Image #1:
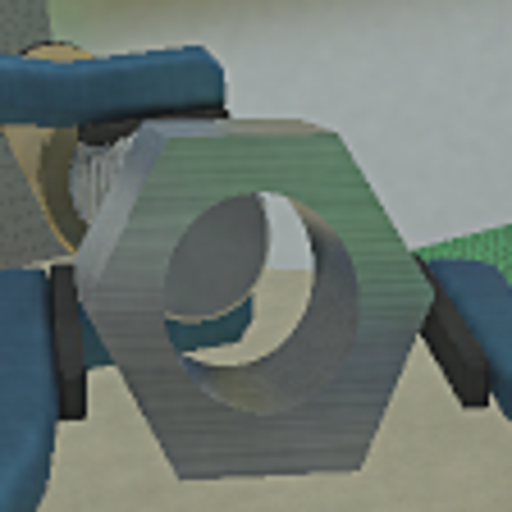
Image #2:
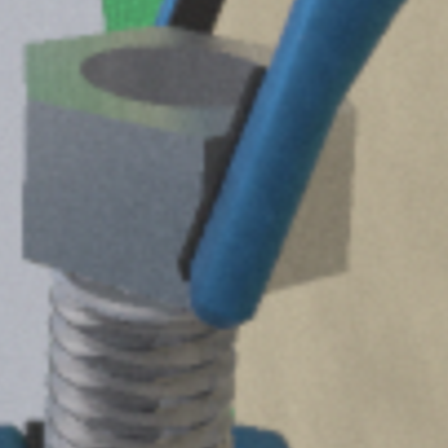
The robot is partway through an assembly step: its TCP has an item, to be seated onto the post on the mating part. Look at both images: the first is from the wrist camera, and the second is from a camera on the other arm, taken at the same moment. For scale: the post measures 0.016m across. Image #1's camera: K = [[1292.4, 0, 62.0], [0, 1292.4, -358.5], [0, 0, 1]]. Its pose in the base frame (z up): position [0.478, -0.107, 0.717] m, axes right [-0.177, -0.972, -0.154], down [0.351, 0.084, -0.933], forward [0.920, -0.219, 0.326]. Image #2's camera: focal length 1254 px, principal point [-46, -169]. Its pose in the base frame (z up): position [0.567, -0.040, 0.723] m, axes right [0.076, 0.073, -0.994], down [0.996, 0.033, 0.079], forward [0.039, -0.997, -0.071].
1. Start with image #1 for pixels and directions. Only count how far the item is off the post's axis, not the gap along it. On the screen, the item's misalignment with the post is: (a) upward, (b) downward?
(b) downward
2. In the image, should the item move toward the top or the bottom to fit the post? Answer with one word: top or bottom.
top
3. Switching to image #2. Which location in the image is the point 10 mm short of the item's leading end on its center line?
[176, 115]
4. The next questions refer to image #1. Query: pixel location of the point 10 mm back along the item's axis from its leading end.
[251, 290]
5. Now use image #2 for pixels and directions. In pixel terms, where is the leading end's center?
[172, 227]
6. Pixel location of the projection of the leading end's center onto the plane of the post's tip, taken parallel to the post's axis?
[170, 252]
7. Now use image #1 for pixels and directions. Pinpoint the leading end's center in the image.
[225, 266]
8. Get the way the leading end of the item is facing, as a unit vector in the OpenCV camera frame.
[-0.10, 0.26, 0.96]
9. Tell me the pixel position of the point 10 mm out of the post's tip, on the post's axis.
[215, 254]
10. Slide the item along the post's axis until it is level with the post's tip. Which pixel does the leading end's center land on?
[220, 261]
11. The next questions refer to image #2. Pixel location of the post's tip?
[144, 265]
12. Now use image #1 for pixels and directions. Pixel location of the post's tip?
[192, 233]
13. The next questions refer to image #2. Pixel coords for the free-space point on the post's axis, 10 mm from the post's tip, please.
[149, 151]
